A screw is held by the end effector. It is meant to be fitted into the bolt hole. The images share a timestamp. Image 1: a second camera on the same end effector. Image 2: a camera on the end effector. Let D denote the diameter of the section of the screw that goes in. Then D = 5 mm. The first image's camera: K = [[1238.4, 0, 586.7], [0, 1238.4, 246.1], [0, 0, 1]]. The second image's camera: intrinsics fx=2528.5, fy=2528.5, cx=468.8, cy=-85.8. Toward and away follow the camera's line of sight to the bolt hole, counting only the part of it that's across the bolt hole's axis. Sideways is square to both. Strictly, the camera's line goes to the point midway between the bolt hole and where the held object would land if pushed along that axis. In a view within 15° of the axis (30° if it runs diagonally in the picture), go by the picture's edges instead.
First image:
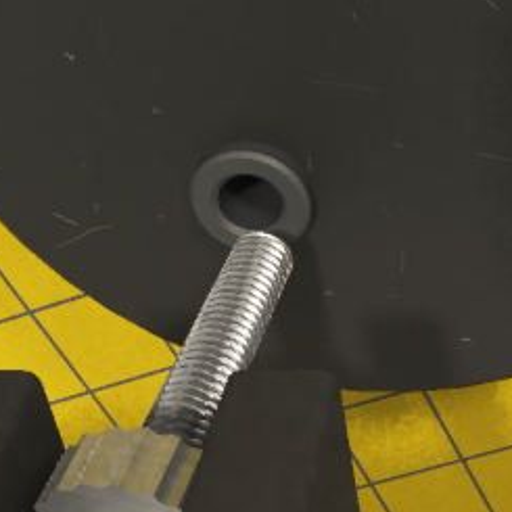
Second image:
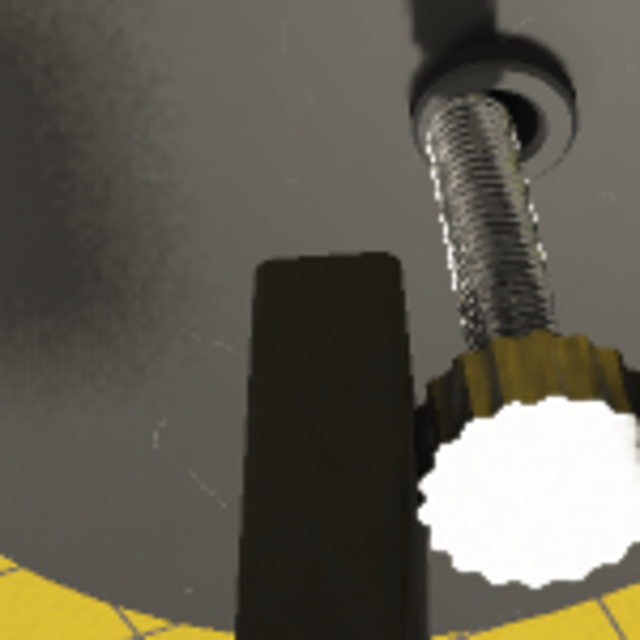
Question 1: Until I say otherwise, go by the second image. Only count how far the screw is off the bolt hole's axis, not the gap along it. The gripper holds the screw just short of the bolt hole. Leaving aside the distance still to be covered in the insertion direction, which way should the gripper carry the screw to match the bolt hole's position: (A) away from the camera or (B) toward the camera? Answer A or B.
A

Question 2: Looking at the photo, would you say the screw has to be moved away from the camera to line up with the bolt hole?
Yes

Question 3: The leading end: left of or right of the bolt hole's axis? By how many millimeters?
Left, 1.5 mm

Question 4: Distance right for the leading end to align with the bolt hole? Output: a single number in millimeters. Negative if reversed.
+1.5

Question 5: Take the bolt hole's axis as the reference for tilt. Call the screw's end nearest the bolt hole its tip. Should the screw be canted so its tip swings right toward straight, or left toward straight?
Right

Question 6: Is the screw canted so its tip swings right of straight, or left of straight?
Left

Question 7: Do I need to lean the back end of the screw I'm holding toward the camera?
No.

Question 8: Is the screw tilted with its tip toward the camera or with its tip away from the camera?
It's tilted 5° with its tip away from the camera.
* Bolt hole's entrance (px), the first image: (249, 206)
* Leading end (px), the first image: (264, 254)
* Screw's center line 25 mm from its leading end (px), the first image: (150, 494)
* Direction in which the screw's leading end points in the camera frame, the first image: [0.09, -0.62, 0.78]
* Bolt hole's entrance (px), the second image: (495, 129)
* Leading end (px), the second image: (469, 128)
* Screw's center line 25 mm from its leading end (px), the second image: (532, 430)
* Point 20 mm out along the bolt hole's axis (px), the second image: (515, 382)
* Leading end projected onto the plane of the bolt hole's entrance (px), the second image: (467, 95)
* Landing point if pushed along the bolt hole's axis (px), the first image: (272, 235)

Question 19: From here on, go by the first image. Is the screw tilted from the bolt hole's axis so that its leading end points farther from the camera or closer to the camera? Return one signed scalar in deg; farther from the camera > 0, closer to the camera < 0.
-6

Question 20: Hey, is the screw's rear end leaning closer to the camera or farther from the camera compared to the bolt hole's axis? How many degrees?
Farther, 6°
